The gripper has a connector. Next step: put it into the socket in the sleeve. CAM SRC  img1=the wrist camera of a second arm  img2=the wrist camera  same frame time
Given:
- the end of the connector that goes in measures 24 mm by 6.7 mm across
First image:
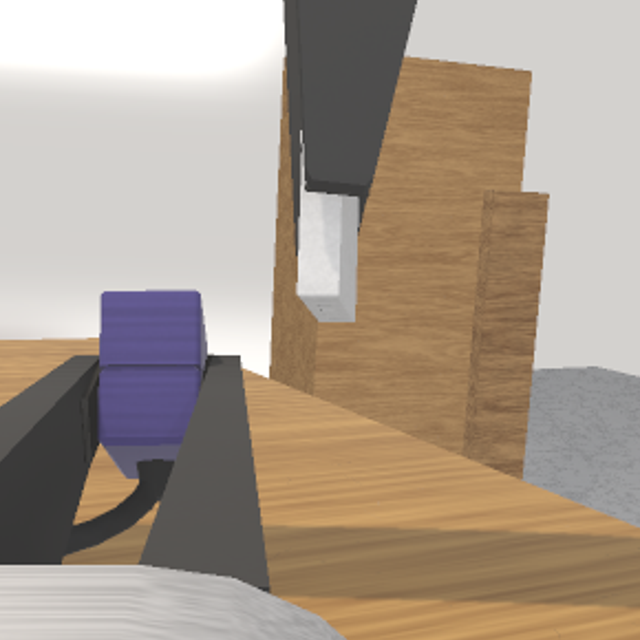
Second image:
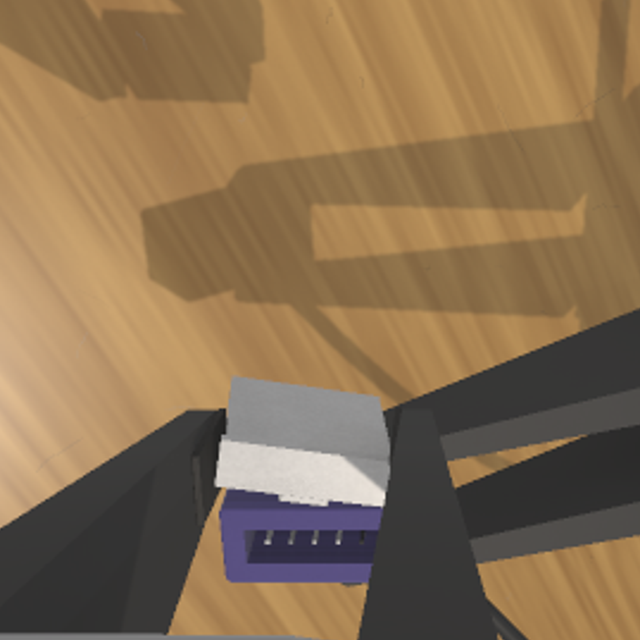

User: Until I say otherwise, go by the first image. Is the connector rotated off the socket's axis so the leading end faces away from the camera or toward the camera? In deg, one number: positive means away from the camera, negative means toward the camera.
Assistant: 8
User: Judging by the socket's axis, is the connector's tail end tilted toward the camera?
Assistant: yes
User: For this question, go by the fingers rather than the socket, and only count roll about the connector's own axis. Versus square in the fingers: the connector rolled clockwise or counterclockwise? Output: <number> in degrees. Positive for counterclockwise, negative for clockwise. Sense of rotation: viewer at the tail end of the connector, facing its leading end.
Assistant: -12
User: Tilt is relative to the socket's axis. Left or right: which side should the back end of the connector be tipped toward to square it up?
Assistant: Left
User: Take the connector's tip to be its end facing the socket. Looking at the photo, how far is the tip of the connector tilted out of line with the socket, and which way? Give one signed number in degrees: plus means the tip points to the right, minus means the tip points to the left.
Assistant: -3°
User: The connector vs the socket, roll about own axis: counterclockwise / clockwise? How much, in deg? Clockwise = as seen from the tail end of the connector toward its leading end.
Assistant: clockwise, 12°
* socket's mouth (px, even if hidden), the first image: (158, 322)
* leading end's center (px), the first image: (327, 310)
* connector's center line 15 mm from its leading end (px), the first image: (330, 223)
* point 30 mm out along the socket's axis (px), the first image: (160, 158)
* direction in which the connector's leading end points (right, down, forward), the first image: [-0.04, 0.99, -0.10]
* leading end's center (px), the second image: (303, 404)
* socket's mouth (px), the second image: (313, 547)
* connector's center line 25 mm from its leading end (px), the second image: (307, 468)
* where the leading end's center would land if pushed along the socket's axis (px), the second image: (304, 399)
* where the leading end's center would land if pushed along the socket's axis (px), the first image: (328, 320)
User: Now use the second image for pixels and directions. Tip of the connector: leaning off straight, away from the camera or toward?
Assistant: Away
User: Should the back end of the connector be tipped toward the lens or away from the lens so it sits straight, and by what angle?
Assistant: Away from the lens, 5°
